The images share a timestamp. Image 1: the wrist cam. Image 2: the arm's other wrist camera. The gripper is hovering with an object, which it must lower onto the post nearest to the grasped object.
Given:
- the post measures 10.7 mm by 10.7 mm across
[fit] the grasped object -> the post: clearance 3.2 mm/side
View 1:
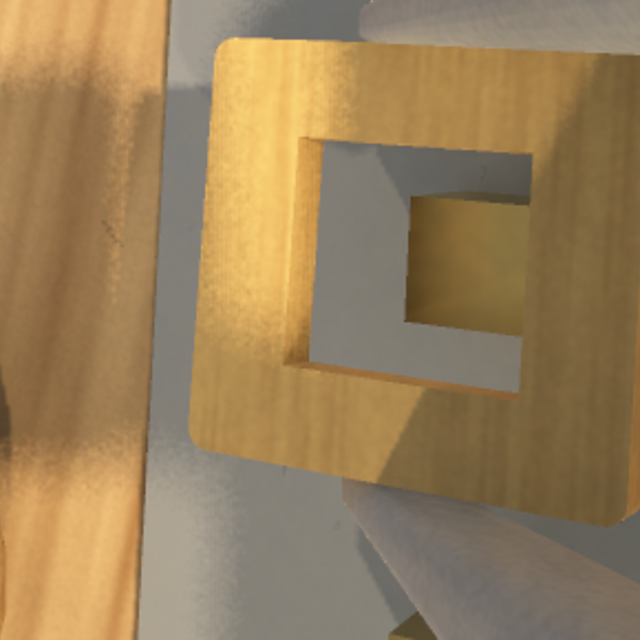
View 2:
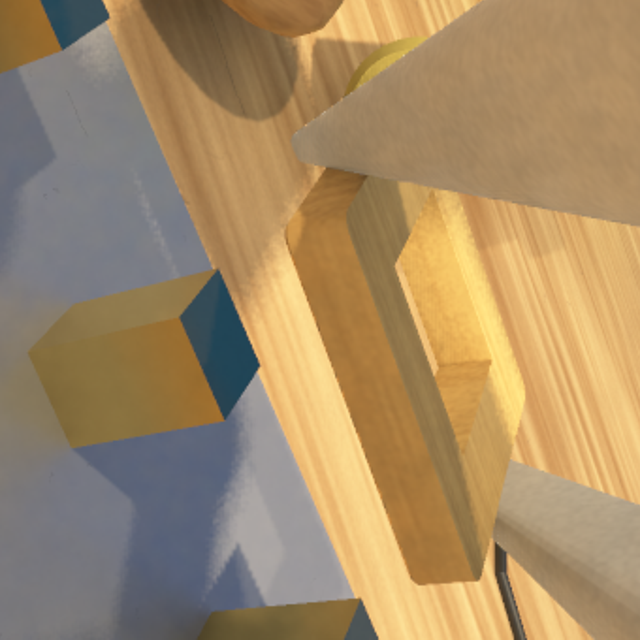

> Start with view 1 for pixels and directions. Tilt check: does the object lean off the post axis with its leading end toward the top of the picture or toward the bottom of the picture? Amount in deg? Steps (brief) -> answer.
Leading end at (425, 262)
10 mm back along its center line: (379, 263)
If it were straight, that would be at (383, 271)
The difference has a component of 8.0 px toward the top of the picture
At about 14.59 px/mm, that's 8.0 / 14.59 = 0.5 mm
Its tail end leans asin(0.5 / 10) = 3° that way, so its leading end points toward the bottom of the picture
Answer: Down, 3°
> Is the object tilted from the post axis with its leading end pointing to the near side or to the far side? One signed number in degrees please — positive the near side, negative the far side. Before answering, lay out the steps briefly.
If it were straight, the object would be seen about 17° from end-on
It's seen about 18° from end-on
Its tail end leans 18 - 17 = 1° to the far side, so its leading end points to the near side
Answer: +1
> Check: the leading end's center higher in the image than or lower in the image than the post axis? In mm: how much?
Higher, 1.0 mm
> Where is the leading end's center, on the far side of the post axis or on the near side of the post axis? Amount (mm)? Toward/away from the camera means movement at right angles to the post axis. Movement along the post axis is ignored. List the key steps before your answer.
View 1: leading end at (425, 262), post at (471, 265)
View 2: leading end at (389, 326), post at (221, 342)
Let g be the gap along the axis, d the offset away from view 1's camera, and s the offset downward in view 1
s ≈ -1.0 mm
In view 1 it looks 3.1 mm out along the axis: 0.27 g + 0.96 d + 0.01 s = 3.1
In view 2 it looks 14.5 mm out along the axis: 0.89 g + 0.35 d - 0.3 s = 14.5
Solving: g = 16.5 mm, d = -1.4 mm
Answer: Near side, 1.4 mm
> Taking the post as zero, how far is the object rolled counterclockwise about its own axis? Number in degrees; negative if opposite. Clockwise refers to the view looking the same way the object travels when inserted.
0
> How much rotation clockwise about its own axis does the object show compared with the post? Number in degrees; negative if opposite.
0
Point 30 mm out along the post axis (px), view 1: (353, 292)
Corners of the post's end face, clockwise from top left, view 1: (410, 195), (541, 207), (535, 338), (404, 321)
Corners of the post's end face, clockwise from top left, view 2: (218, 268), (260, 365), (224, 421), (179, 317)
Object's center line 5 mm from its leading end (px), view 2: (446, 316)
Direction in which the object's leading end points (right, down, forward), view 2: [-0.82, 0.24, 0.52]
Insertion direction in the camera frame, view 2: [-0.79, 0.27, 0.55]
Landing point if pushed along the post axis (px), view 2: (223, 360)
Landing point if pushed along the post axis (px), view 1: (484, 250)
